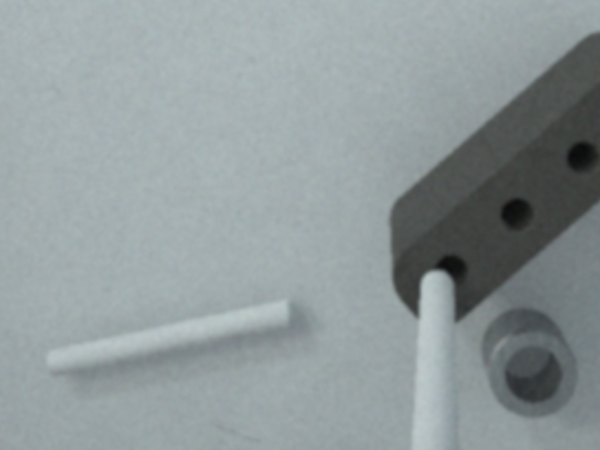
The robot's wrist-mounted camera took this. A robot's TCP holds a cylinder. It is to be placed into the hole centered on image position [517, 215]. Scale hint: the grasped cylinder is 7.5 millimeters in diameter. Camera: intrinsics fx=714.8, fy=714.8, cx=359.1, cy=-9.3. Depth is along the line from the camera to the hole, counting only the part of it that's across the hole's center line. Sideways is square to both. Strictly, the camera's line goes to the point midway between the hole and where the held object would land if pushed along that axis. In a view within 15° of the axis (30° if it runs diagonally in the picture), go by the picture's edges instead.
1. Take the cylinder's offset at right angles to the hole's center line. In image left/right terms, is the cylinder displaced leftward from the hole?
Yes
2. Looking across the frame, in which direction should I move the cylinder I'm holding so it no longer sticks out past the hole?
To the right.
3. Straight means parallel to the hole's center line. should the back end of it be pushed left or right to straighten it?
right
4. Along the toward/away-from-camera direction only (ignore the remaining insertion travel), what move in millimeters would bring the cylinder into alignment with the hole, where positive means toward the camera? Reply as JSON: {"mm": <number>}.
{"mm": 8}
